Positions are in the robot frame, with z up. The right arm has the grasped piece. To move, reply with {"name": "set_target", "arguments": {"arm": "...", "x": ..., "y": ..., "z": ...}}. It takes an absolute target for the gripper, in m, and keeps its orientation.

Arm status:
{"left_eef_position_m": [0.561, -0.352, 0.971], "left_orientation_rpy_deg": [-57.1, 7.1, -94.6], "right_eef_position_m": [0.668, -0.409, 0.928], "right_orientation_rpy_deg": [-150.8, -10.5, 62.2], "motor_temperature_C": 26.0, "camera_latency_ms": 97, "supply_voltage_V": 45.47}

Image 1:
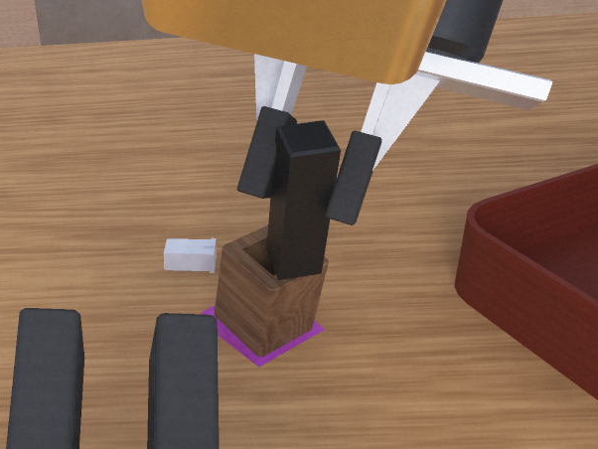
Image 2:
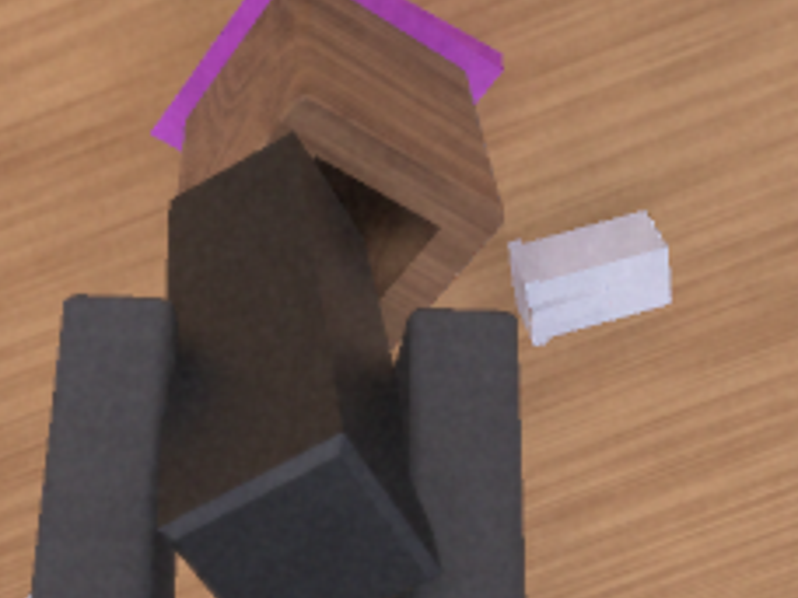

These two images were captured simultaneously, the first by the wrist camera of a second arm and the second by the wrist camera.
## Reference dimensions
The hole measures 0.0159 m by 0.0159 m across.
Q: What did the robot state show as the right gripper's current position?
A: [0.668, -0.409, 0.928]
